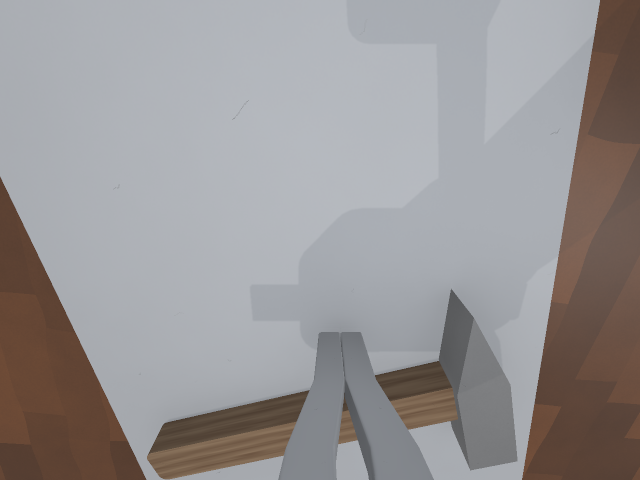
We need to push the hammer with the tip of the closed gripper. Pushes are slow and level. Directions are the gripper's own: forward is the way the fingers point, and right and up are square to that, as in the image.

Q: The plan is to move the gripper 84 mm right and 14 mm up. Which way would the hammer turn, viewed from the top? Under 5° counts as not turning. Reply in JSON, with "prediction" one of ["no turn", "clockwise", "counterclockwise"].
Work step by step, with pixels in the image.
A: The push goes from (339, 341) to (526, 314).
In the image, it goes mostly right.
The center of mass is at (455, 396). Projected to the push's height, it's at (450, 385).
The push's line passes above the center of mass.
Pushing right, above the center of mass, turns it clockwise.
Answer: {"prediction": "clockwise"}

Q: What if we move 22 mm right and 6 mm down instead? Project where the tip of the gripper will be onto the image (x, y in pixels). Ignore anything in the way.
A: (386, 350)

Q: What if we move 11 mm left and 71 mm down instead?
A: (317, 448)
